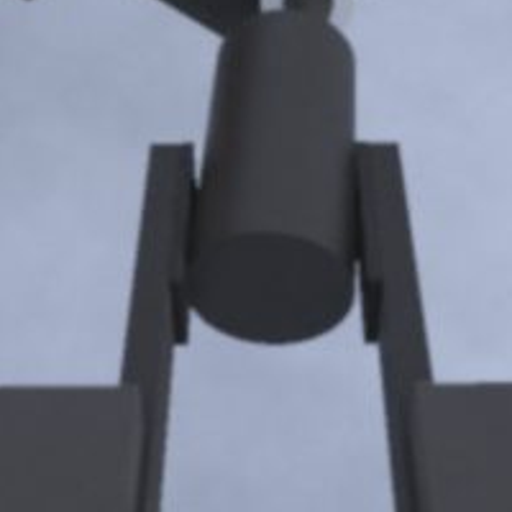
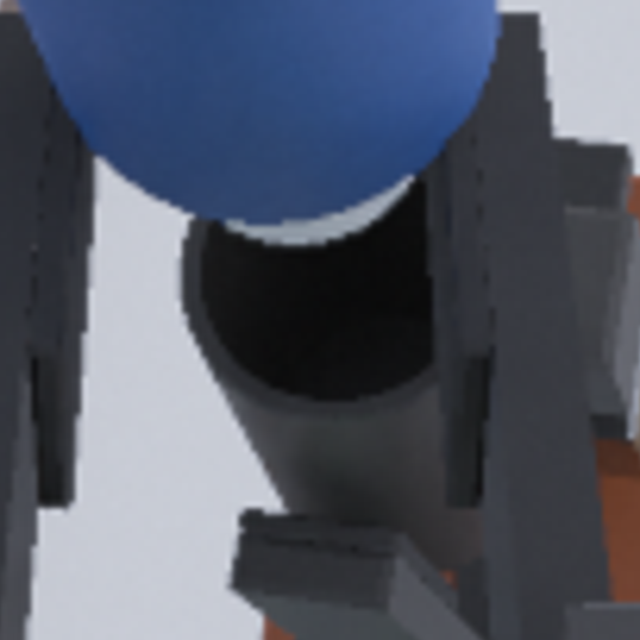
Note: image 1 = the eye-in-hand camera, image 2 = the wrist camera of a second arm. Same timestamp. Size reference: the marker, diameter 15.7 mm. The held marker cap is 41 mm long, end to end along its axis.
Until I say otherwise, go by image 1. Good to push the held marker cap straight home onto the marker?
Not yet. Tilt the held marker cap's rear end 2.2° to the far side, pivoting on its leading end. Move the held marker cap 2.6 mm right and 1.3 mm to the far side. Then slide it straight on.
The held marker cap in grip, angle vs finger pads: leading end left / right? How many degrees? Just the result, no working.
Right, 3.3°
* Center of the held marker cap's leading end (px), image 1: (286, 66)
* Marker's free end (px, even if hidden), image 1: (306, 42)
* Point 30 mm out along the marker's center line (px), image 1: (297, 192)
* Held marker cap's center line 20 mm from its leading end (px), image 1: (279, 163)
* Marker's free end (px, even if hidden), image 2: (313, 181)
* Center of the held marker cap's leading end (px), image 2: (338, 266)
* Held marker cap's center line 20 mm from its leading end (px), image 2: (373, 365)
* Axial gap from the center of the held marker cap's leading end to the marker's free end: 7.2 mm
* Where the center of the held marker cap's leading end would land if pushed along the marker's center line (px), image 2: (329, 225)
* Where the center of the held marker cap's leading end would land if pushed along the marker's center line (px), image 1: (288, 34)
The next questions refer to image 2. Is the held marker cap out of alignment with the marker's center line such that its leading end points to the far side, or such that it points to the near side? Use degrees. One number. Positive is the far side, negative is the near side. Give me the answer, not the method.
0.9
